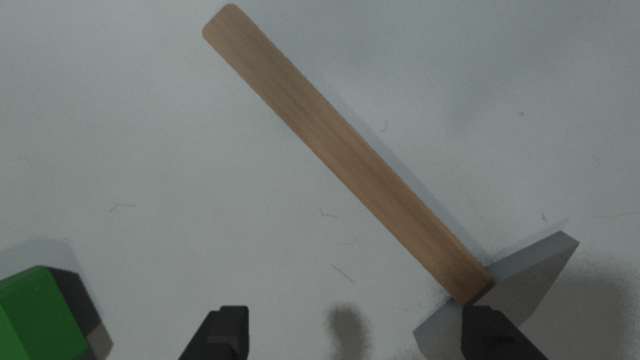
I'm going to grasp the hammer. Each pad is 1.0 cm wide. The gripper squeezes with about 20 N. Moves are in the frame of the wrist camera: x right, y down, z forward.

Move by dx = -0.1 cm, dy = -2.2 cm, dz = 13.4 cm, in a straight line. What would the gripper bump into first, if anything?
The hammer

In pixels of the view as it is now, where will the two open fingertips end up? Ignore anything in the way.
(280, 214) and (394, 214)

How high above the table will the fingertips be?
-1.1 cm

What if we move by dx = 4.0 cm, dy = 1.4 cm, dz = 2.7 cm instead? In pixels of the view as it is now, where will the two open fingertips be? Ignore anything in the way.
(391, 352) and (571, 352)
